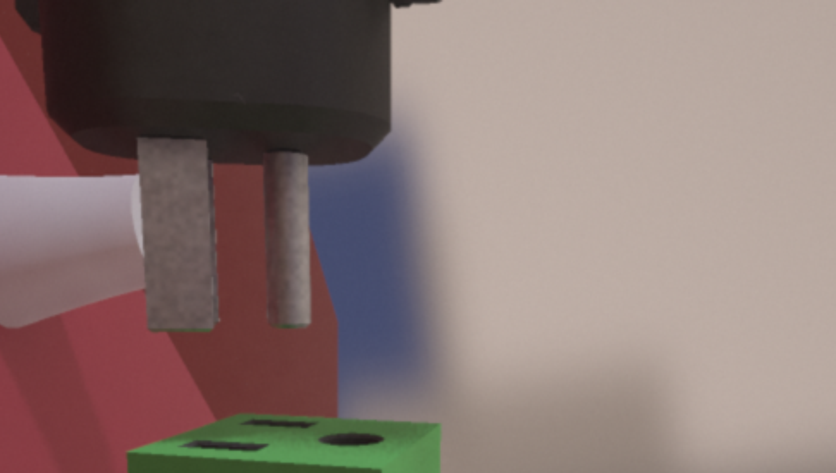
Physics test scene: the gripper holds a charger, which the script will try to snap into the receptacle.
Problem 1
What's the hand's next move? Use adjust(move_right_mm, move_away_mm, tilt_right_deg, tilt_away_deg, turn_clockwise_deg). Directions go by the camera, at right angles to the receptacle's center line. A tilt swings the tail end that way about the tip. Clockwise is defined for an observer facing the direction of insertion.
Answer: adjust(6.4, -6.7, 0, 0, 27)

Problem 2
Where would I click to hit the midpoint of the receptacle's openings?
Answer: (298,436)

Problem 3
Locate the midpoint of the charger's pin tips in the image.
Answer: (235,327)

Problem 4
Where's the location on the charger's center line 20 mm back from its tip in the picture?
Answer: (228,137)

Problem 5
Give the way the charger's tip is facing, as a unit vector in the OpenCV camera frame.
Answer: [0.00, 0.99, 0.17]

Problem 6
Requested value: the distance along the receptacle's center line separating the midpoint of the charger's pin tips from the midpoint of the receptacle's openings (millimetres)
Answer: 11

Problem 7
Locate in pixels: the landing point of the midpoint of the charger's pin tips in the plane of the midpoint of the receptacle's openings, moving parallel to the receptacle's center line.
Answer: (238,426)

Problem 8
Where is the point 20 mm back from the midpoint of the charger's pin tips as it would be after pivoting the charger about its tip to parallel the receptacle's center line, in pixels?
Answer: (228,137)

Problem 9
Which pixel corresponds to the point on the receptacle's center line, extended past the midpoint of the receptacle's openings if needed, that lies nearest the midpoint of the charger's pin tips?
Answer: (296,331)

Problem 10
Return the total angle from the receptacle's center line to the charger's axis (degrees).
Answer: 0.0
